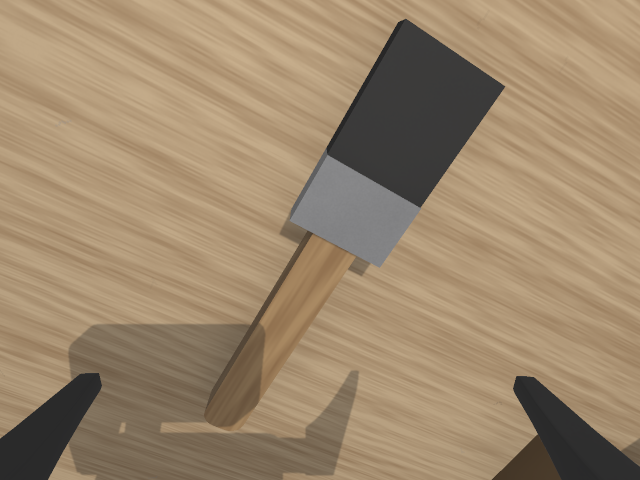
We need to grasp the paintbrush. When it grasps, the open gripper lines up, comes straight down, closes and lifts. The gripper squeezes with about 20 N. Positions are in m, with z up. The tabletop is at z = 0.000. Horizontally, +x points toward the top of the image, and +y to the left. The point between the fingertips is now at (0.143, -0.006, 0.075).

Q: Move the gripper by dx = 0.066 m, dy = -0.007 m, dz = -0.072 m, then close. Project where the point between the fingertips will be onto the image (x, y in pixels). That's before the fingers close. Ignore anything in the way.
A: (332, 55)

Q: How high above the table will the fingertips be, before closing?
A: 0.003 m

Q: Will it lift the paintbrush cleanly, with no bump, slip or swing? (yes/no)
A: no

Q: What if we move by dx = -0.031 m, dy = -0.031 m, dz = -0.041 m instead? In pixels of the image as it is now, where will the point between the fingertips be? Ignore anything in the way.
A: (403, 365)

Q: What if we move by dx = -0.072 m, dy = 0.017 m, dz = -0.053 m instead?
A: (270, 425)

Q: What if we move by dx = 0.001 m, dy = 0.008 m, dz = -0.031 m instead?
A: (282, 301)

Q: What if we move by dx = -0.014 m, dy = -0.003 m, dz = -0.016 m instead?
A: (320, 379)
